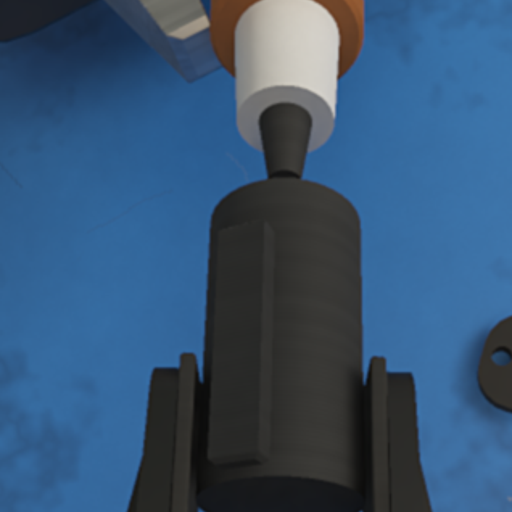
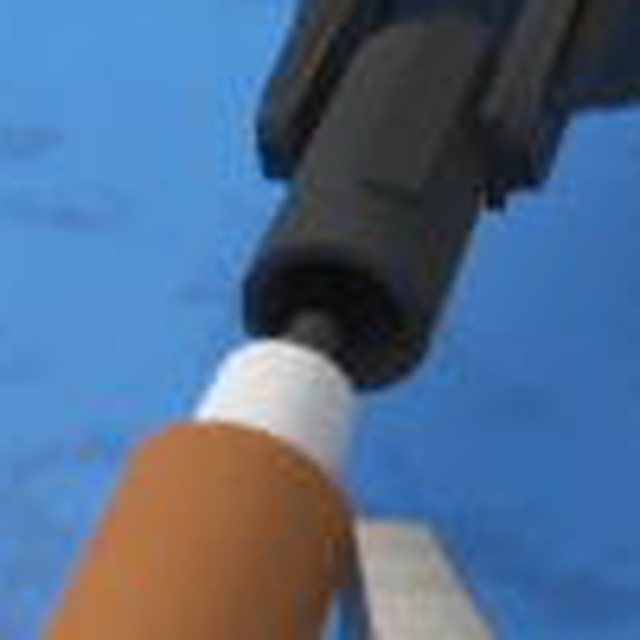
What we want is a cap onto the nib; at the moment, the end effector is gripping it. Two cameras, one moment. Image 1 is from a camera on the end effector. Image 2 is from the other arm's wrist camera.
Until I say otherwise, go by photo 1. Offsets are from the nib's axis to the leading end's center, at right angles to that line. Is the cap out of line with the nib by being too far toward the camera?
No
